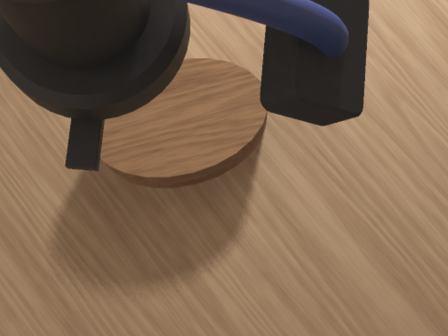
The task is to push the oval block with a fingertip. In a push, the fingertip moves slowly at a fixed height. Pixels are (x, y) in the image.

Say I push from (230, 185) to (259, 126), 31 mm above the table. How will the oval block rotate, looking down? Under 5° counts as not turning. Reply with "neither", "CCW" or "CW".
CCW
